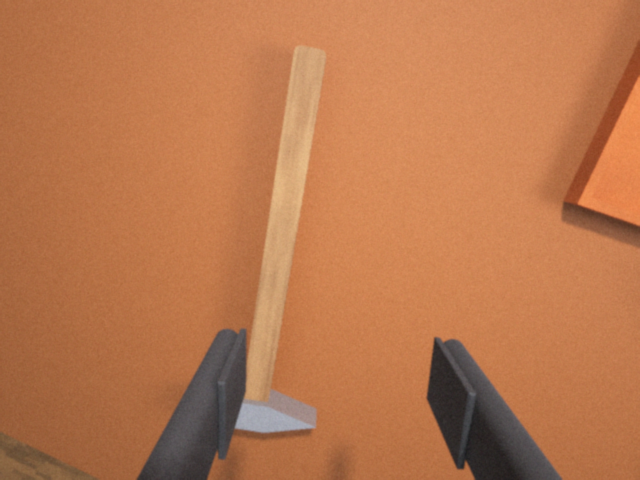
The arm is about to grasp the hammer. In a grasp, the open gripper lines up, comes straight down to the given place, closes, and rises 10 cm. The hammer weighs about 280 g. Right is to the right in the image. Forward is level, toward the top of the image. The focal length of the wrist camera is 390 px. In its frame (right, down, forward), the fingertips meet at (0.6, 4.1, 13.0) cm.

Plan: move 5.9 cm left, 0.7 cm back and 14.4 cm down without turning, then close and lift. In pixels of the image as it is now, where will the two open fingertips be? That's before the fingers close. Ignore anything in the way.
(199, 260) and (286, 264)

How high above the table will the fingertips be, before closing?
0.4 cm

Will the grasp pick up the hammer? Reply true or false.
false

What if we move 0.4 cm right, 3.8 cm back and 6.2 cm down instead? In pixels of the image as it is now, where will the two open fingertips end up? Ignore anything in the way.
(279, 362) and (398, 368)

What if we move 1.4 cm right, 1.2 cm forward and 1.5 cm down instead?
(290, 308) and (458, 316)

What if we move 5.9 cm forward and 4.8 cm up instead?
(184, 200) and (523, 217)

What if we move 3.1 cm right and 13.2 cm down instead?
(329, 255) and (421, 259)

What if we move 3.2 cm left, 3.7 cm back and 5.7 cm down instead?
(205, 366) and (329, 372)

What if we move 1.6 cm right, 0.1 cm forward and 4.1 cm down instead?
(301, 306) and (441, 313)

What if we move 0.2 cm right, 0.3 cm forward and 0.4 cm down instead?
(254, 344) and (432, 352)
